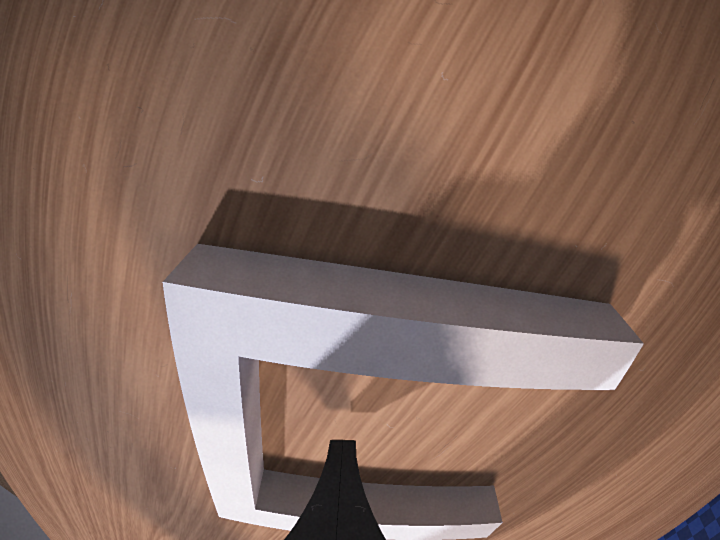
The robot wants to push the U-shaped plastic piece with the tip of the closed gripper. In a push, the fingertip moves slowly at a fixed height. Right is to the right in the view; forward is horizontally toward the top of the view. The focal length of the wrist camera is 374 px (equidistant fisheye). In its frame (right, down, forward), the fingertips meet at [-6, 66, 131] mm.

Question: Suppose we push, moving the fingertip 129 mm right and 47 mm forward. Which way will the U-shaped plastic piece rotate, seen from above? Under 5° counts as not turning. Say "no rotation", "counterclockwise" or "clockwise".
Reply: no rotation

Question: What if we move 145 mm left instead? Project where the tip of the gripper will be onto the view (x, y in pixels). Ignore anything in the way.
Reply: [54, 399]

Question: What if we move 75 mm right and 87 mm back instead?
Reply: [481, 522]

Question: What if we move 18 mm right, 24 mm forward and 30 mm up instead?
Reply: [398, 479]

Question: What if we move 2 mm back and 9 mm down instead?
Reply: [344, 428]

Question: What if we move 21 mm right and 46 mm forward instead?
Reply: [410, 355]

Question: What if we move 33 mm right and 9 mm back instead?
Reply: [426, 455]

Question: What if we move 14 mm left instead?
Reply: [306, 441]
